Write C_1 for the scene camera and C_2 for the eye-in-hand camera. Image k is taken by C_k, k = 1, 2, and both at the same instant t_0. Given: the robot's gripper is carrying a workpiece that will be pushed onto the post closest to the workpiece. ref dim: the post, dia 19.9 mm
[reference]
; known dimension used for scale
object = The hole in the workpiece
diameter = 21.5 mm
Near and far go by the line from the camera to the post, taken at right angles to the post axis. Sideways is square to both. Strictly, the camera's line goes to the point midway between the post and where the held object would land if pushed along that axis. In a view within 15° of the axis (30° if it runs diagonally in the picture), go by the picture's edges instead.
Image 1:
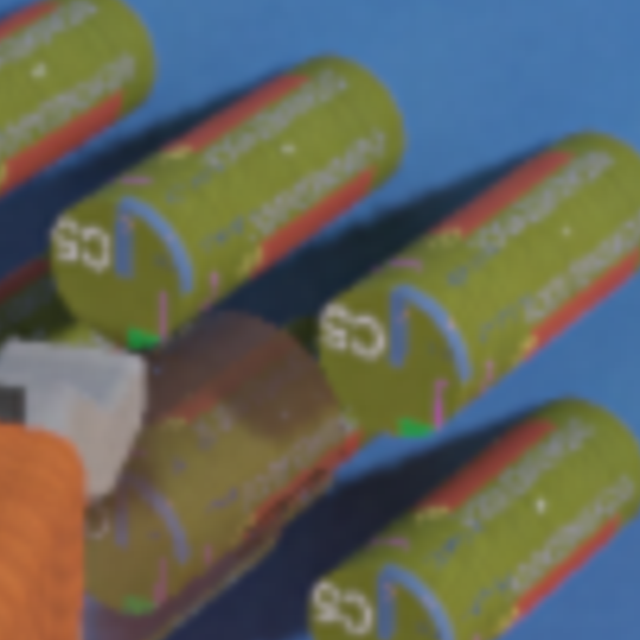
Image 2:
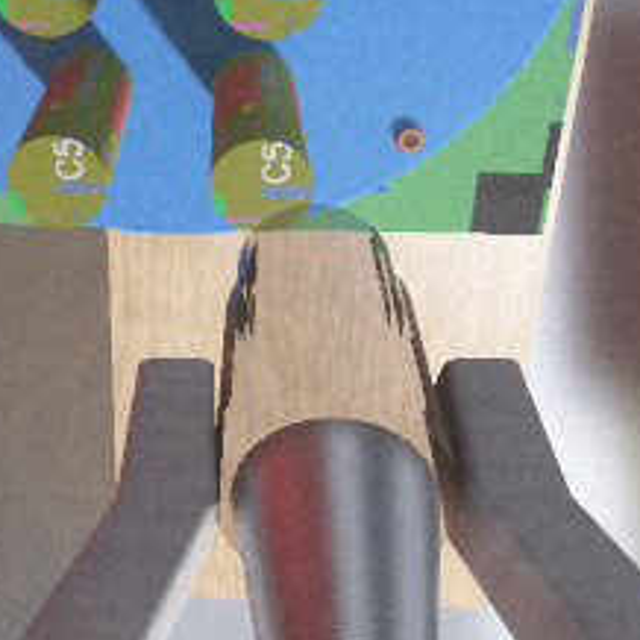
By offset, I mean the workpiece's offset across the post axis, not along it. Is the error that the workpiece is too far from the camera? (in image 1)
No
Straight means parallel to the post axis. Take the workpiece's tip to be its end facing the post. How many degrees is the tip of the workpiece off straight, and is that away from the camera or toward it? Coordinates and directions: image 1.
3°, toward the camera
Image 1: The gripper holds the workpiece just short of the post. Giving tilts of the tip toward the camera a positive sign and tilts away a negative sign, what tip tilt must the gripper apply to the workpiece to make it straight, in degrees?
-3°
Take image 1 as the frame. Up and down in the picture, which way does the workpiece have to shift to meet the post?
Down
